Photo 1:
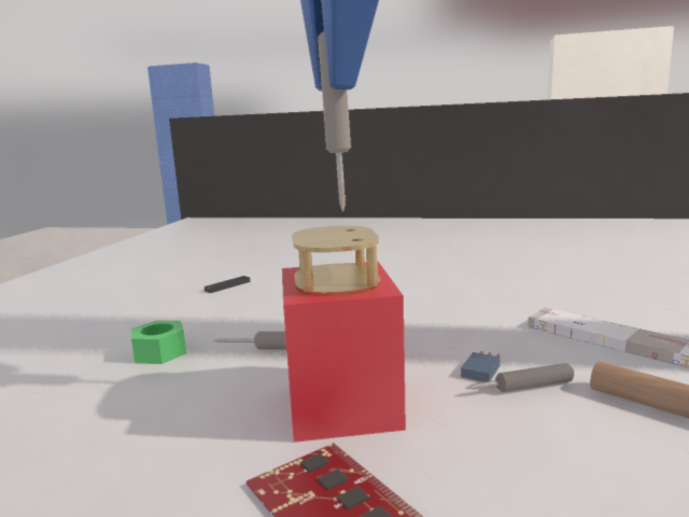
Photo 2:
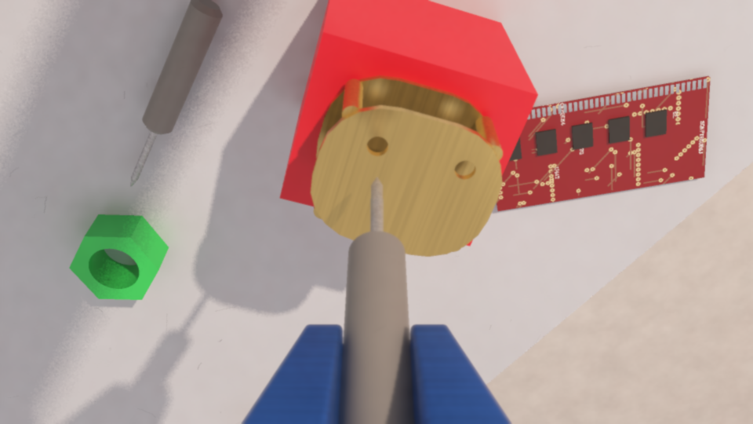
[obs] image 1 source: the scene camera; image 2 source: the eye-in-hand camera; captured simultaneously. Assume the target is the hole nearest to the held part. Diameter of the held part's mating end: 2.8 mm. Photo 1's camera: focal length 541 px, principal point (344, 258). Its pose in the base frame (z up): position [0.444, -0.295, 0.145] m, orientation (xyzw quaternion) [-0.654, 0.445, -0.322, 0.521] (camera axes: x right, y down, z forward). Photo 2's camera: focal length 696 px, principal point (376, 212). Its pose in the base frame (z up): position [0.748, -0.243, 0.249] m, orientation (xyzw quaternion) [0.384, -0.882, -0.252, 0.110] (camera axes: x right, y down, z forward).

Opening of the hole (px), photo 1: (350, 230)
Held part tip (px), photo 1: (343, 211)
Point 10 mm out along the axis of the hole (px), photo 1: (349, 210)
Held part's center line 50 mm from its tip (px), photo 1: (335, 107)
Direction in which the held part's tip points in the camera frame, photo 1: [0.07, 0.96, 0.26]
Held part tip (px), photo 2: (376, 177)
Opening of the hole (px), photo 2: (377, 146)
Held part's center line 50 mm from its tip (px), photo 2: (376, 315)
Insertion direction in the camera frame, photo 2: [0.00, -0.53, 0.85]
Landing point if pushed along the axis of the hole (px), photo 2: (376, 159)
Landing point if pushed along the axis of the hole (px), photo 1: (343, 231)
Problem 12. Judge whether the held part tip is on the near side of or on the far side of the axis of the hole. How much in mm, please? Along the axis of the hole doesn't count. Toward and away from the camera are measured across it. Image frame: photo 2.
Far side, 3.6 mm
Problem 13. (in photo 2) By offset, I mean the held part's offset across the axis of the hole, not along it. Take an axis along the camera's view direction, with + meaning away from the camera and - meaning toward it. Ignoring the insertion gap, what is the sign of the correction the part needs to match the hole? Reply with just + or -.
-
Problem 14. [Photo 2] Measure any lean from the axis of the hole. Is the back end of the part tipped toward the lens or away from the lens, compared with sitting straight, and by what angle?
Away from the lens, 2°
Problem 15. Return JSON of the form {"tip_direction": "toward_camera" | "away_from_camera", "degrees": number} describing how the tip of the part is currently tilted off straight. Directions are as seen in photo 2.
{"tip_direction": "toward_camera", "degrees": 2}
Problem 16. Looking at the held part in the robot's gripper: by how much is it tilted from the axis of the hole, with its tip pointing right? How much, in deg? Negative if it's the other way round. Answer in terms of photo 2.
0
